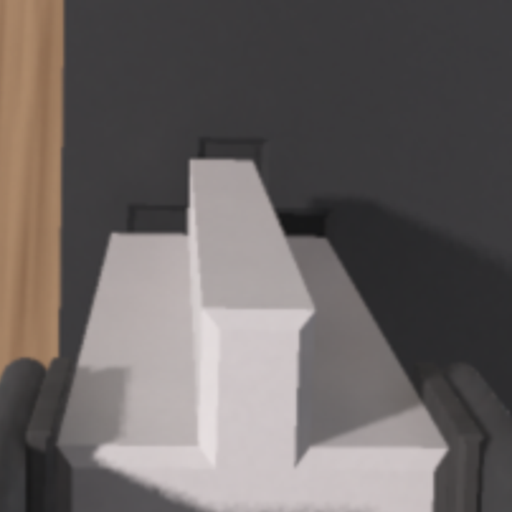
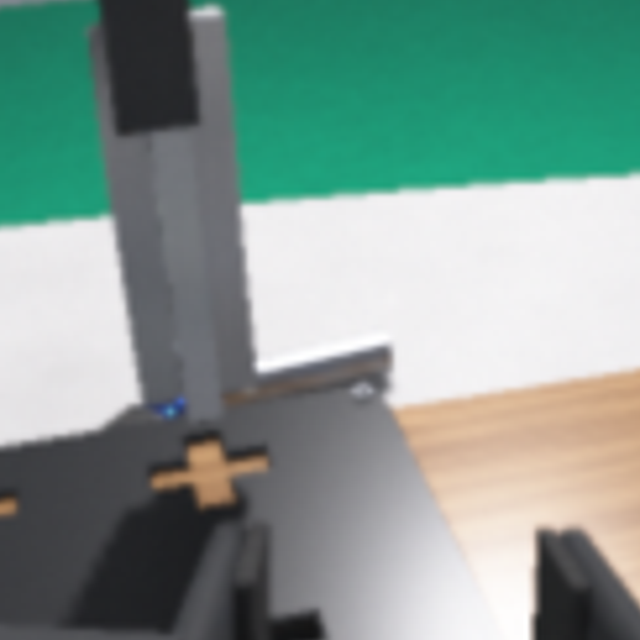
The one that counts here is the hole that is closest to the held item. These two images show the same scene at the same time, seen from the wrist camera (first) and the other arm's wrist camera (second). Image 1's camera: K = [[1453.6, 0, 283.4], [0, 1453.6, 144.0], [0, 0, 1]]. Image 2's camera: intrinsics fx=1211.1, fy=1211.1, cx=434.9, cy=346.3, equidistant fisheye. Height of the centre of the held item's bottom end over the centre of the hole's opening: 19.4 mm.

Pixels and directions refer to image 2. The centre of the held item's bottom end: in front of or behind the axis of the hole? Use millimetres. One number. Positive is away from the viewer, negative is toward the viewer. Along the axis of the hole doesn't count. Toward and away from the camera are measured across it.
2.5
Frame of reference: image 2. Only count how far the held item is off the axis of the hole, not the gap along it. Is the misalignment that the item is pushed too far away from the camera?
Yes
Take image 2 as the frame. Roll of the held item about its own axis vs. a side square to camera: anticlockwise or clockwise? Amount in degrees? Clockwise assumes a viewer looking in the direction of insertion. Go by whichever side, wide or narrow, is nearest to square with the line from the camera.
Anticlockwise, 2.9°
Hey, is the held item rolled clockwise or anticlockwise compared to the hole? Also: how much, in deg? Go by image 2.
0.0°
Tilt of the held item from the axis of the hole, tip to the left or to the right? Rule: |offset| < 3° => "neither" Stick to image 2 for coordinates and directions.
neither
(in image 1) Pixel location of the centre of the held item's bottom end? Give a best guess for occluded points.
(218, 264)
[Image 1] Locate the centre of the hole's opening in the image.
(231, 241)
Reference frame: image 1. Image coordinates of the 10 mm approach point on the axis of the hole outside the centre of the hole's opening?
(234, 254)
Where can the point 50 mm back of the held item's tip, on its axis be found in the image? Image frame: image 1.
(232, 363)
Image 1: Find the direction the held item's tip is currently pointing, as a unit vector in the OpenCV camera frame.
[-0.07, -0.11, 0.99]
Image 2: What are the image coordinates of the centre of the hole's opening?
(208, 465)
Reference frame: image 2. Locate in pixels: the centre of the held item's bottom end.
(199, 392)
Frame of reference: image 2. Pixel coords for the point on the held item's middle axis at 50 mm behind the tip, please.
(173, 194)
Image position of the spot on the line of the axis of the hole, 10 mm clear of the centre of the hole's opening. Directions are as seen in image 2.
(203, 431)
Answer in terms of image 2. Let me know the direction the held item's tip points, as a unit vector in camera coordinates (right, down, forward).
[0.02, 0.86, 0.51]
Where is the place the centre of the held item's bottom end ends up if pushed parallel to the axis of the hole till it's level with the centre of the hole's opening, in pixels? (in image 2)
(209, 459)
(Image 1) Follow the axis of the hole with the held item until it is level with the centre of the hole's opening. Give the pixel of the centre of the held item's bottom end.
(214, 238)
